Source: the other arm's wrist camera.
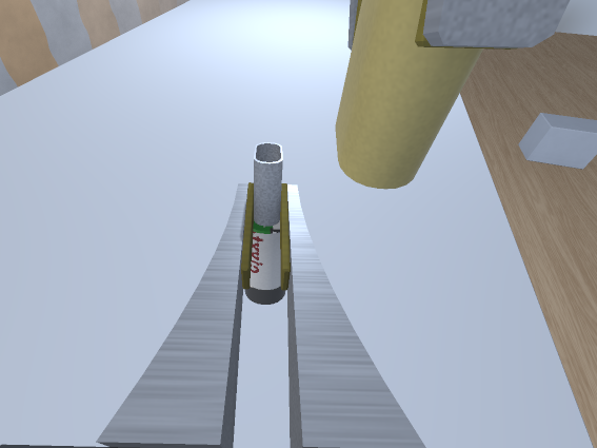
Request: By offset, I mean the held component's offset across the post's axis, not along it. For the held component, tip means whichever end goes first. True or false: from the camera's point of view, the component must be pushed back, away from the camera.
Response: True

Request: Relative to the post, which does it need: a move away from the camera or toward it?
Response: away

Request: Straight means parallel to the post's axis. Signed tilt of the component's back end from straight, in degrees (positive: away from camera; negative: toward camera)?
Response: -20°

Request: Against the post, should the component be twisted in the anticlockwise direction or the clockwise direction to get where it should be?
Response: anticlockwise

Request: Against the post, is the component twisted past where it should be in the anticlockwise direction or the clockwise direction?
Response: clockwise

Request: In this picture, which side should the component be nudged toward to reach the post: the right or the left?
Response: It should be nudged toward the left.

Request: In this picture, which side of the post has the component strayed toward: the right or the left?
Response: It has strayed toward the right.
